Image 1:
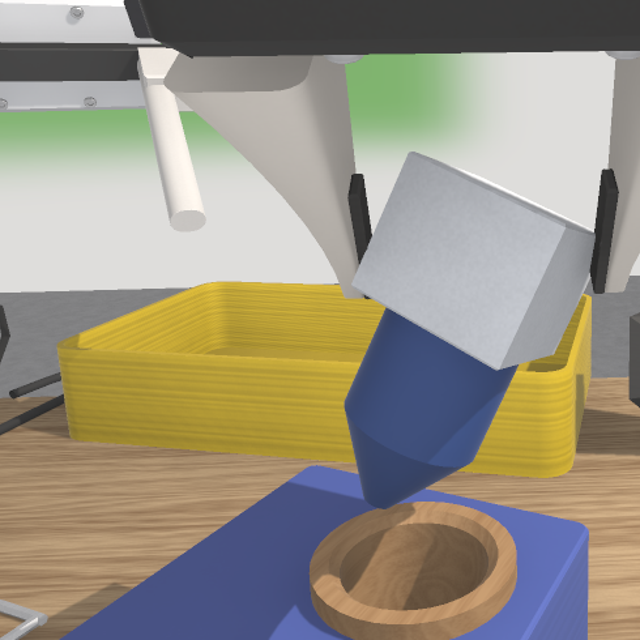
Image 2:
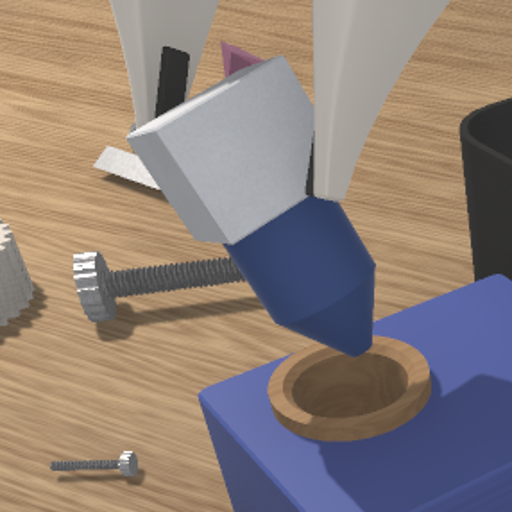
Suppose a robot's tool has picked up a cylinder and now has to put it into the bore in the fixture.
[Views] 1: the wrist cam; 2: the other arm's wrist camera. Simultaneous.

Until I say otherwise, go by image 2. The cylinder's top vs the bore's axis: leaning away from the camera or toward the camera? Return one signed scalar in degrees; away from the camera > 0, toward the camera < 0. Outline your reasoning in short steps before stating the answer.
If it were straight, the cylinder would be seen about 58° from end-on
It's seen about 74° from end-on
Its top leans 74 - 58 = 16° away from the camera, so its tip points toward the camera
Final answer: +16
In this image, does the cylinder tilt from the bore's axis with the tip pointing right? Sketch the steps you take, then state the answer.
Tip at (361, 350)
50 mm back along its center line: (244, 164)
If it were straight, that would be at (325, 155)
The difference has a component of 82.9 px left
At about 4.64 px/mm, that's 82.9 / 4.64 = 17.9 mm
Its top leans asin(17.9 / 50) = 21° that way, so its tip points right
Final answer: Yes
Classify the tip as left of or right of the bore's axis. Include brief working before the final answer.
Tip at (361, 350), bore at (349, 378)
Gap along the axis ≈ 11.4 mm
Pushed straight in, it lands at (368, 388)
Its miss has a component of 17.3 px right
Scale that way ≈ 3.98 px/mm
Offset = 17.3 / 3.98 = 4.3 mm
Final answer: Right
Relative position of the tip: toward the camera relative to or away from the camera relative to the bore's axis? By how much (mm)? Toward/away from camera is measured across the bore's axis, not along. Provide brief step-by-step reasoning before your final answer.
Image 2: tip at (361, 350), bore at (349, 378)
Image 1: tip at (377, 500), bore at (414, 554)
Let g be the gap along the axis, d the offset away from image 2's camera, and s the offset to the right in image 2
s ≈ 4.3 mm
In image 2 it looks 6.3 mm out along the axis: 0.83 g + 0.55 d = 6.3
In image 1 it looks 10.8 mm out along the axis: 0.84 g - 0.45 d - 0.32 s = 10.8
Solving: g = 11.4 mm, d = -5.8 mm
Final answer: 5.8 mm toward
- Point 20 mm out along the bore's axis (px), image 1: (410, 462)
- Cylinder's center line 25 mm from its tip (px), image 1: (427, 389)
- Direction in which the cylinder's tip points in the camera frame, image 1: [-0.42, 0.90, 0.13]
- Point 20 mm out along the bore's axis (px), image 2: (335, 311)
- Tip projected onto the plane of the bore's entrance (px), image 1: (380, 551)
